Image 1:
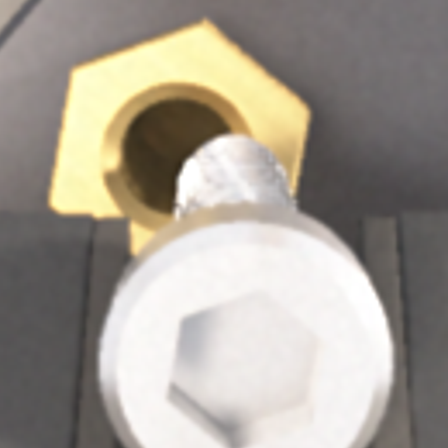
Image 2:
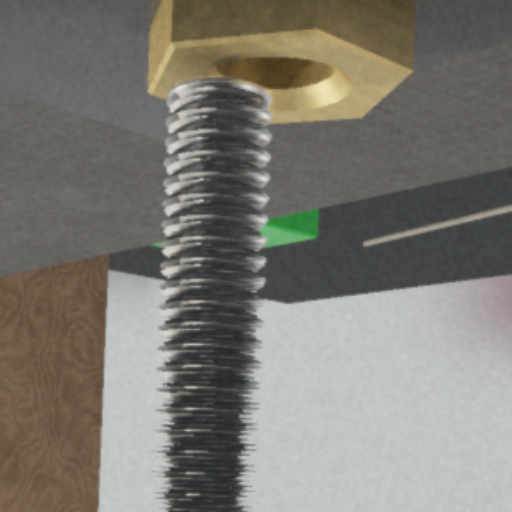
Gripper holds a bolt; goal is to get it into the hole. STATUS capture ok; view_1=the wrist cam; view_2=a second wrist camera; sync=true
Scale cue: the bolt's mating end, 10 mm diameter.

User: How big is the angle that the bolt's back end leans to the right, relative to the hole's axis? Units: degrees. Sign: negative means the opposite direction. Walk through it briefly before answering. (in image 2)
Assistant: Tip at (220, 92)
30 mm back along its center line: (207, 415)
If it were straight, that would be at (207, 415)
The difference has a component of 0.0 px to the left
At about 10.83 px/mm, that's 0.0 / 10.83 = 0.0 mm
Its back end leans asin(0.0 / 30) = 0° that way
Final answer: 0

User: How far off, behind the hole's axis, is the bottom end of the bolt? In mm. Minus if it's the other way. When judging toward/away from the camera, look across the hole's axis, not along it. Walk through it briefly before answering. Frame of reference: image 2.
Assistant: Tip at (220, 92), hole at (275, 85)
Gap along the axis ≈ 1.7 mm
Pushed straight in, it lands at (220, 74)
Its miss has a component of 10.1 px toward the viewer
Scale that way ≈ 3.81 px/mm
Offset = 10.1 / 3.81 = 2.7 mm
Final answer: -2.7

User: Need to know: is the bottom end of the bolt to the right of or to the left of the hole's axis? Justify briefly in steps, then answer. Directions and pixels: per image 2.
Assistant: Tip at (220, 92), hole at (275, 85)
Gap along the axis ≈ 1.7 mm
Pushed straight in, it lands at (220, 74)
Its miss has a component of 54.8 px to the left
Scale that way ≈ 10.67 px/mm
Offset = 54.8 / 10.67 = 5.1 mm
Final answer: Left
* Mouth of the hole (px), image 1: (178, 159)
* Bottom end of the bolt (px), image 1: (234, 187)
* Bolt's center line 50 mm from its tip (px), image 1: (242, 305)
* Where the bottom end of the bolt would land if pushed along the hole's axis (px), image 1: (234, 184)
